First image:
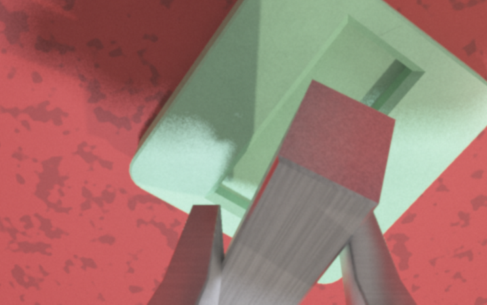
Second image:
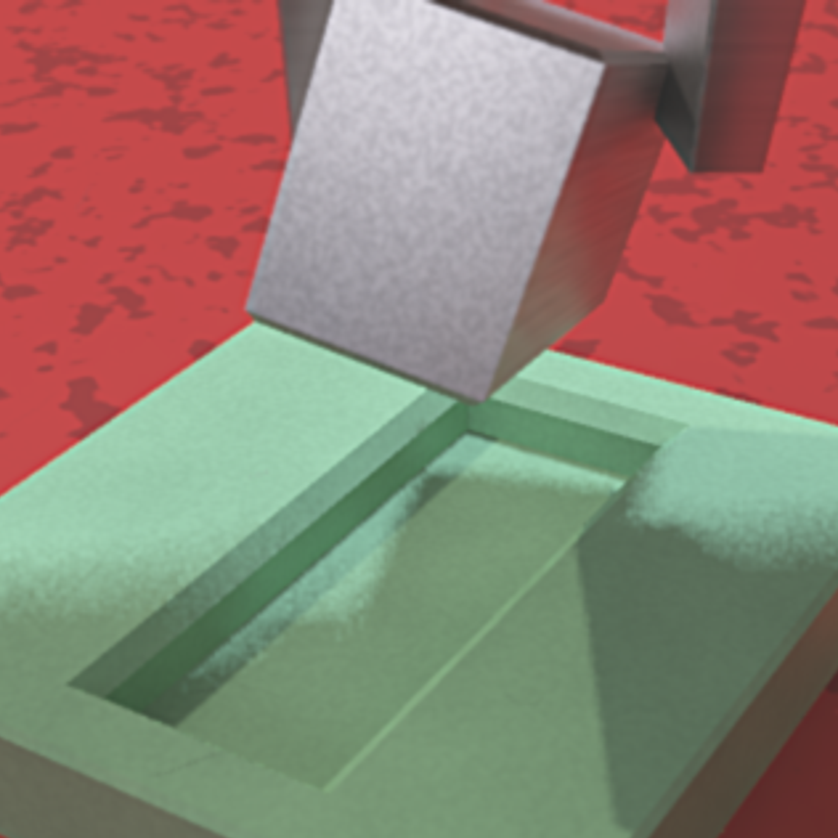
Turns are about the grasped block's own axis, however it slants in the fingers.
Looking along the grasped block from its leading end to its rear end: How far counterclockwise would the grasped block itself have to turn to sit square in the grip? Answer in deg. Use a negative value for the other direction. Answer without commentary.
-20.1
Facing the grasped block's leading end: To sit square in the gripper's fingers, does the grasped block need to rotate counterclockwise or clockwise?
Clockwise
